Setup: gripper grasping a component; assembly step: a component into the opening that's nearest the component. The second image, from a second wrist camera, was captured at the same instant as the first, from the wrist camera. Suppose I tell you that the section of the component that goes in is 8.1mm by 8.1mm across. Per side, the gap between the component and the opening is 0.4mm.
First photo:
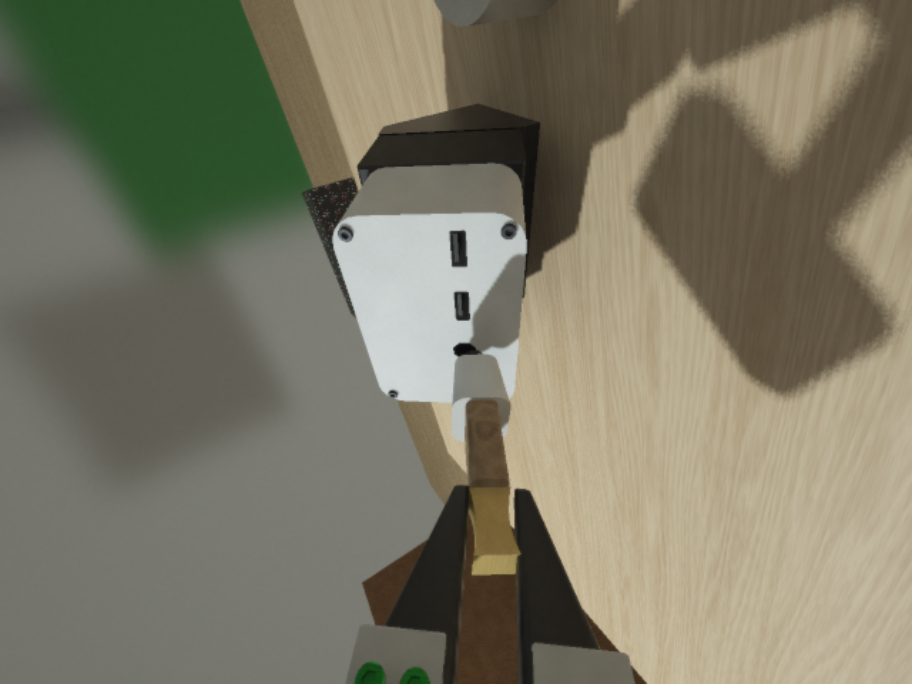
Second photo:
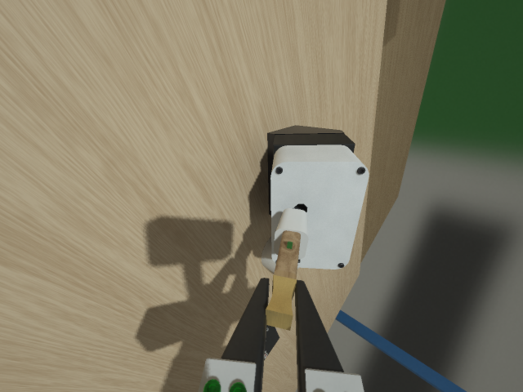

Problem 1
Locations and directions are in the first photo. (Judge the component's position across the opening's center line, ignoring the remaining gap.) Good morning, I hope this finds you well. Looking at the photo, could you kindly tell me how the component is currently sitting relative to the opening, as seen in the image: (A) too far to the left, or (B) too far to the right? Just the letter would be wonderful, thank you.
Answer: B
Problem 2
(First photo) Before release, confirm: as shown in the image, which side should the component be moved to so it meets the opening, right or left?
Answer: Left
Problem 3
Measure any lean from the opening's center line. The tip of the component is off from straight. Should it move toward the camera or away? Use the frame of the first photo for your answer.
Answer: toward
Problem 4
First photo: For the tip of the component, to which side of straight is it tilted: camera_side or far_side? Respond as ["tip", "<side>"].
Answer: ["tip", "far_side"]
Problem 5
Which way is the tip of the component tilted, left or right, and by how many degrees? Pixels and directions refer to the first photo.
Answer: Left, 7 degrees
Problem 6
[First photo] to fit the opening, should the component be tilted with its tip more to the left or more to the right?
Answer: right
